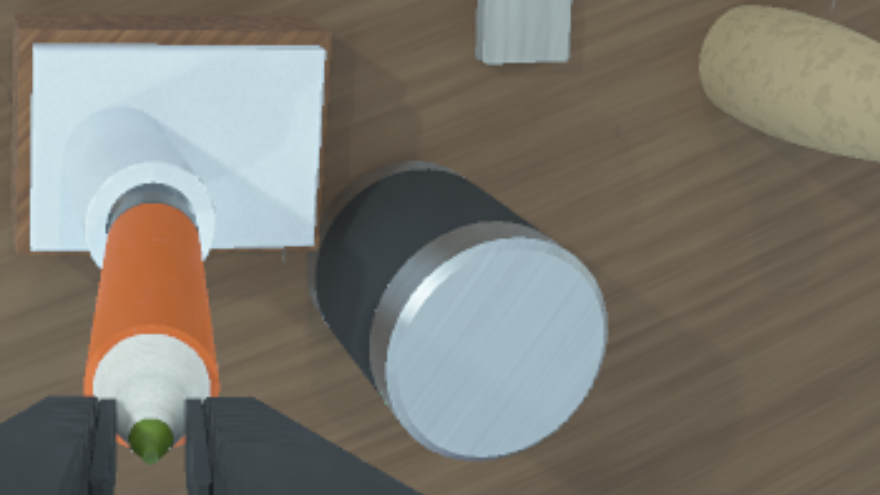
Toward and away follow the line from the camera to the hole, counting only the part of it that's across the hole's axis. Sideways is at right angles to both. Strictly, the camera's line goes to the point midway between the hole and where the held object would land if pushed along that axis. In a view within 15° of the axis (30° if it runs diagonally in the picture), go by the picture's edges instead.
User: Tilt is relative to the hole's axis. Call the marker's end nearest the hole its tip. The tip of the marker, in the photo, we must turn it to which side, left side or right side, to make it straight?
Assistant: left

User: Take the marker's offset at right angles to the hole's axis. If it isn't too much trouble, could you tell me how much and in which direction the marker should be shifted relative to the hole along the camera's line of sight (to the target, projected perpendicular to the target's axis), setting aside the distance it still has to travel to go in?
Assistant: 6 mm away from the camera

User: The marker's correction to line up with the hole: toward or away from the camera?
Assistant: Away

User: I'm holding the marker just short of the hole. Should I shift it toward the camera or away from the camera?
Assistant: I should shift it away from the camera.

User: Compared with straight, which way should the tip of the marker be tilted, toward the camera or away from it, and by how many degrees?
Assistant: Toward the camera, 8.0°

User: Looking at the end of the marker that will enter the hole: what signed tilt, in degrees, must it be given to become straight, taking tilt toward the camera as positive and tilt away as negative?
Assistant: 8.0°
